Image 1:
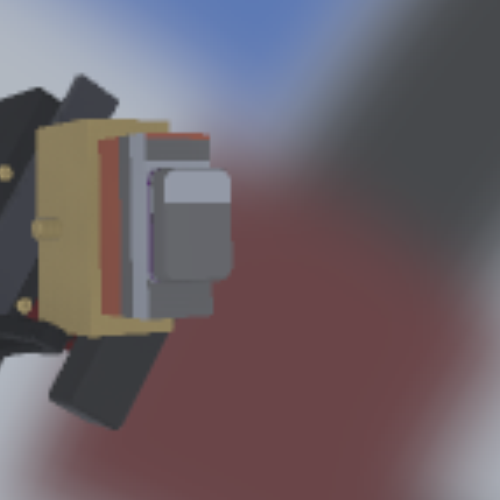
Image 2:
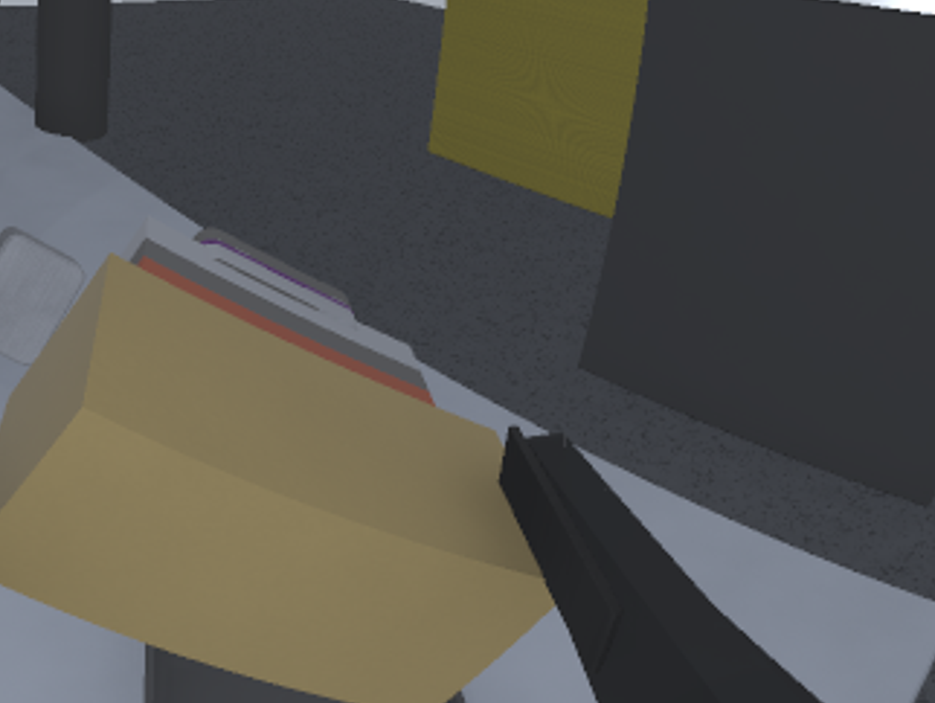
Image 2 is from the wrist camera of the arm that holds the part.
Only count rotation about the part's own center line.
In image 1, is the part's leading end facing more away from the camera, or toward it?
Toward
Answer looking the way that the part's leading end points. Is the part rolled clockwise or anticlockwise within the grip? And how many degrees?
Clockwise, 31°
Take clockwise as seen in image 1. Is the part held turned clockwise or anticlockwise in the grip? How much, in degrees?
Anticlockwise, 31°
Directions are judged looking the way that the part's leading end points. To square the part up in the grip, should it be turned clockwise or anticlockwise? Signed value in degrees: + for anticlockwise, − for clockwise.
31
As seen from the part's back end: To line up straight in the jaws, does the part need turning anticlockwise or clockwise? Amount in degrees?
Anticlockwise, 31°
